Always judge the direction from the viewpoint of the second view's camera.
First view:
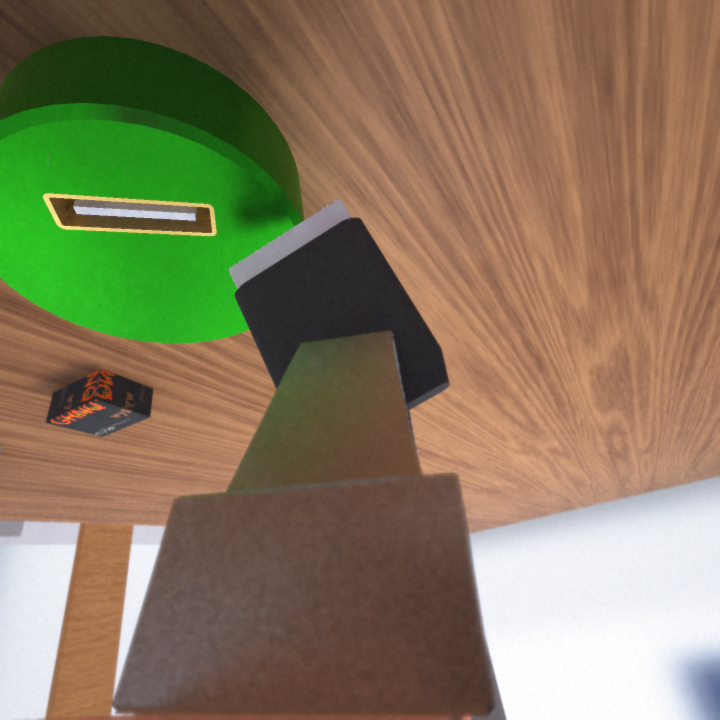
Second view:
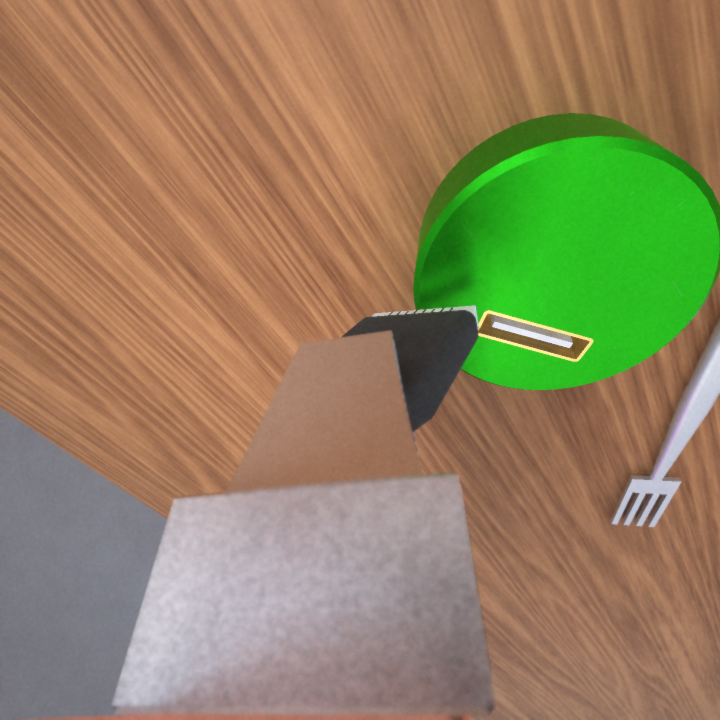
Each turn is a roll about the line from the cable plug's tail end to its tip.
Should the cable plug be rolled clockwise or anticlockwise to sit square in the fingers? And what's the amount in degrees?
Clockwise, 13.9 degrees
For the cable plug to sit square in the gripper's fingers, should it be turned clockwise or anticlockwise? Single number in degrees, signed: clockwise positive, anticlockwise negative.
13.9
